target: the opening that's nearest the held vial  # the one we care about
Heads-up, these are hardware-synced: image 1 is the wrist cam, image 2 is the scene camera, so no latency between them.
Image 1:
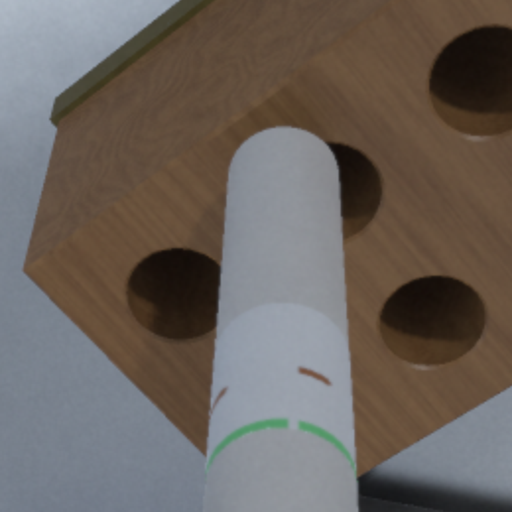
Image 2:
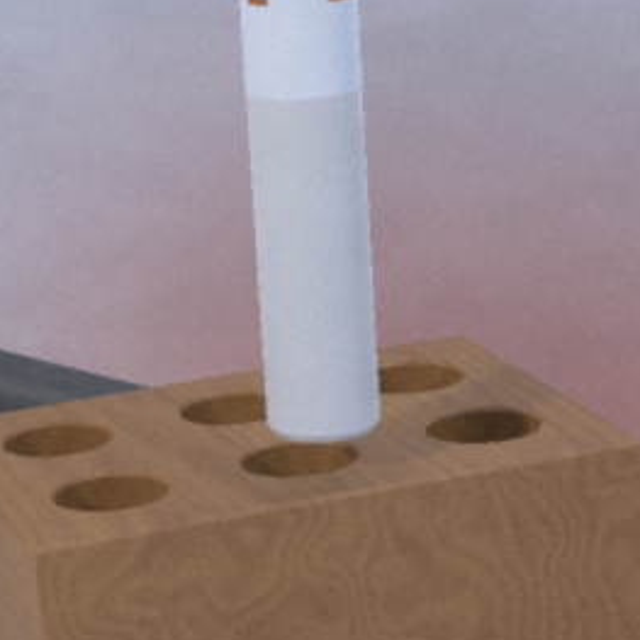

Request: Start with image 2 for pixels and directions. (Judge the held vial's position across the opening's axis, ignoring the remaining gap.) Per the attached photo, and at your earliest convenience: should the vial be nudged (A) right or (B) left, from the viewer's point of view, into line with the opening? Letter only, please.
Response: B

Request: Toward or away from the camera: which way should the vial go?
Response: Away from the camera
